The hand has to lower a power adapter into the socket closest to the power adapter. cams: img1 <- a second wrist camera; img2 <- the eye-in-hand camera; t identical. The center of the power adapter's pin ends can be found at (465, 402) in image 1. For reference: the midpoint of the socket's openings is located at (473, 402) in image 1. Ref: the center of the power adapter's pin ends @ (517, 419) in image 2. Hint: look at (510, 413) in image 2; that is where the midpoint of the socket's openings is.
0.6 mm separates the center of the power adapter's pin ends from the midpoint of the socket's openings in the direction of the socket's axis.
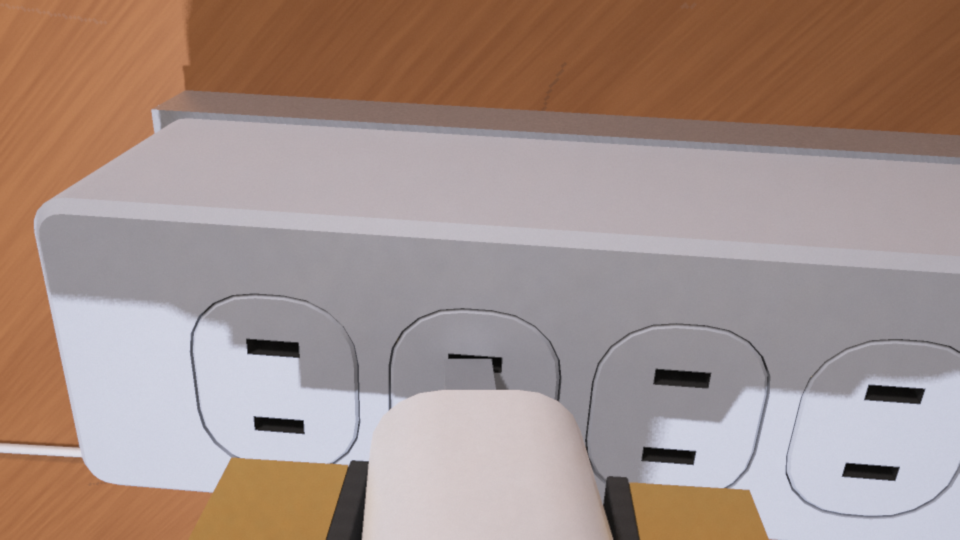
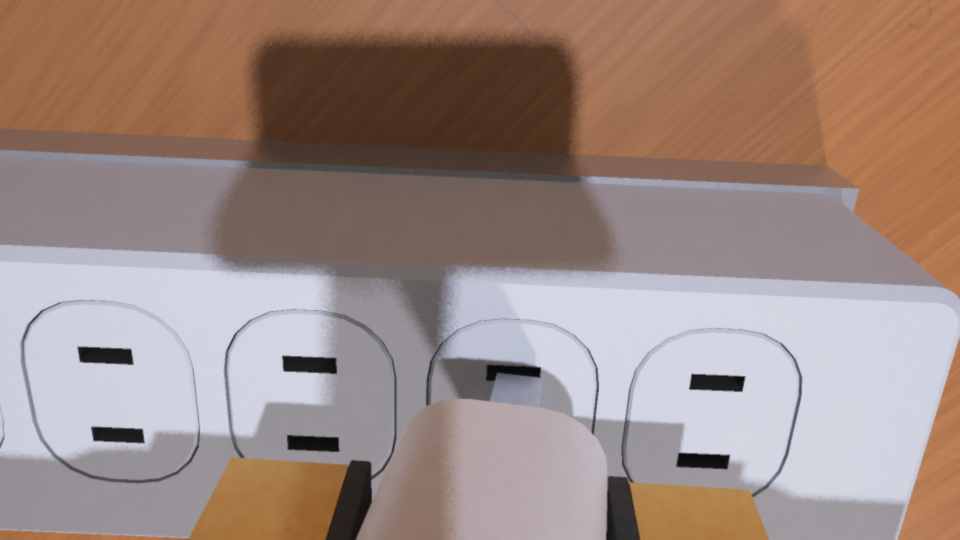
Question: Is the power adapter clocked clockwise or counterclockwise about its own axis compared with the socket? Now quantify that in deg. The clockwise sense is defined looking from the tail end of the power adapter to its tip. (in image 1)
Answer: 0 deg
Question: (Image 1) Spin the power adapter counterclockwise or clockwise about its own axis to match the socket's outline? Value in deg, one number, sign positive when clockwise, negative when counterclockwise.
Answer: 0
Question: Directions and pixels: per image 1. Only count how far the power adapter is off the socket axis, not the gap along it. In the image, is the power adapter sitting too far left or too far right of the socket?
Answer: Left
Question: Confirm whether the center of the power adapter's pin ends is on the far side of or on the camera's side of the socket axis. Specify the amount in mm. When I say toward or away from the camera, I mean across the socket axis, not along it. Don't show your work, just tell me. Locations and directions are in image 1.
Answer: camera's side, 0.3 mm
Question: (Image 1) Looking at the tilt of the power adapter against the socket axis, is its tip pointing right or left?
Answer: left
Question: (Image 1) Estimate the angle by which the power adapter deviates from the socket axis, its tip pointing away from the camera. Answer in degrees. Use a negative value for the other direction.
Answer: 1
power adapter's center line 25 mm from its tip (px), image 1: (477, 533)
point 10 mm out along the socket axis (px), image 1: (466, 448)
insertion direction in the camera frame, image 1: [0.07, -0.43, 0.90]
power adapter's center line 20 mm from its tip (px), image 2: (497, 515)
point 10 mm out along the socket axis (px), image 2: (512, 457)
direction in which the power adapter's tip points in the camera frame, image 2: [0.16, -0.39, 0.91]
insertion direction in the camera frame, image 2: [0.02, -0.39, 0.92]
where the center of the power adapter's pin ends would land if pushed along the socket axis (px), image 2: (517, 416)
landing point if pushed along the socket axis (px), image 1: (466, 400)
